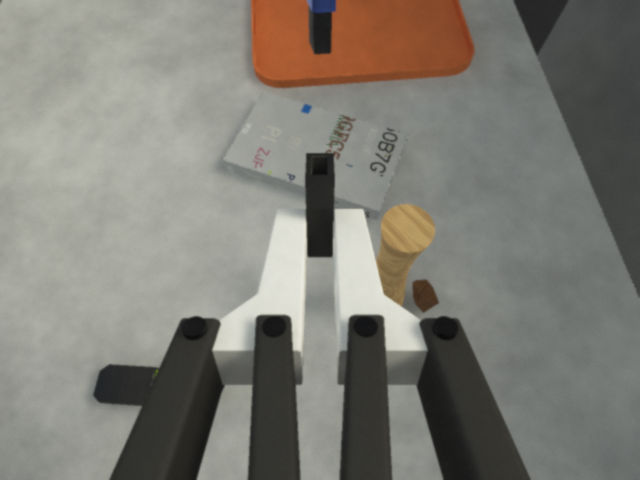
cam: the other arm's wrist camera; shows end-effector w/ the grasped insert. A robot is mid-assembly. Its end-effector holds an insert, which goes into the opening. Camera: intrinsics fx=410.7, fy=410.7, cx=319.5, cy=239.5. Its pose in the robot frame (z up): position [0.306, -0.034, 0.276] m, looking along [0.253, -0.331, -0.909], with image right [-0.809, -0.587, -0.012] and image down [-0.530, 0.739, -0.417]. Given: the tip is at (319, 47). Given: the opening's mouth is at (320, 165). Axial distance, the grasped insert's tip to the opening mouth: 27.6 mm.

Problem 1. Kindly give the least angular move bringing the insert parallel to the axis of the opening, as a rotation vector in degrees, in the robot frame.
[0, 0, 0]
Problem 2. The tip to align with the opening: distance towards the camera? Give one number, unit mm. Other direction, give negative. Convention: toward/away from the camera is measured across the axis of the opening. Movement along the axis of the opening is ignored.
0.0
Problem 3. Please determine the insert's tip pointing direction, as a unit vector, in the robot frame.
[-0.22, 0.32, -0.92]
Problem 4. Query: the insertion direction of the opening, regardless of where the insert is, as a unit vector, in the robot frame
[-0.22, 0.32, -0.92]
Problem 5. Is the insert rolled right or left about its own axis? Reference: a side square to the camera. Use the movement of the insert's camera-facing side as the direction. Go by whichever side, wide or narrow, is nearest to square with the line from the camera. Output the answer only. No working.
right
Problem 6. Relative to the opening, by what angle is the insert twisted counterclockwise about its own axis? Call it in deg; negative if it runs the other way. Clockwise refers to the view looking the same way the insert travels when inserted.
+8
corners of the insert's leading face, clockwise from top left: (309, 42), (324, 41), (330, 53), (314, 54)
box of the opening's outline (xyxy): [311, 156, 328, 174]
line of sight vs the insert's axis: 73°
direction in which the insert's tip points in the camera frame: [0.00, 0.74, 0.67]
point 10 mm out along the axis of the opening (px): (320, 128)
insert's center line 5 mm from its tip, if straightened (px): (319, 20)
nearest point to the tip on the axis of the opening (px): (320, 47)
